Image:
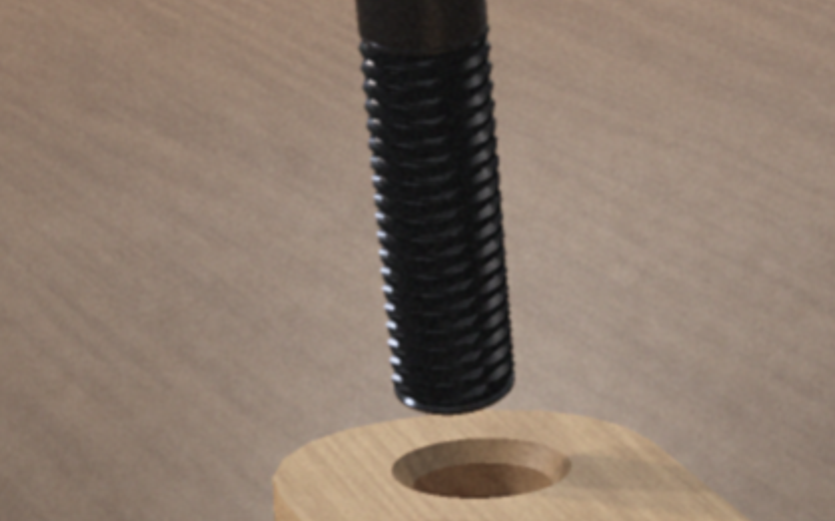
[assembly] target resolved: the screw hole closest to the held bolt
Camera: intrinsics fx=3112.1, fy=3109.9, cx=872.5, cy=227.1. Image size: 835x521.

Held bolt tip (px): [454, 385]
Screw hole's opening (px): [481, 467]
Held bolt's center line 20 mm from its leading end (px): [438, 200]
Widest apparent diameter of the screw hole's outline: 140 px
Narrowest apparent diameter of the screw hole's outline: 47 px
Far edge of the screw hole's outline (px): [481, 444]
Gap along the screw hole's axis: 8 mm
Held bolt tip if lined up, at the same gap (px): [480, 385]
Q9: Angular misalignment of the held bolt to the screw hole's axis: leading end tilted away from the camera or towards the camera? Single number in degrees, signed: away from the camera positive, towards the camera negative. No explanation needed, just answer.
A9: 12
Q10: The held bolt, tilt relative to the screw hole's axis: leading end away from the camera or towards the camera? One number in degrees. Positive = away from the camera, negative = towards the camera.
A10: 12
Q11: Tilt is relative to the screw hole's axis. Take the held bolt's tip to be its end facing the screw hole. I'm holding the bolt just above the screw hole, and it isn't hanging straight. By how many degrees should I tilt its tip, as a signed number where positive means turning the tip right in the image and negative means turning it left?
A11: -3°
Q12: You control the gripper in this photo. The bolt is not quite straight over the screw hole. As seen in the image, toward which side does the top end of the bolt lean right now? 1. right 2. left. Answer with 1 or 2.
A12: 2
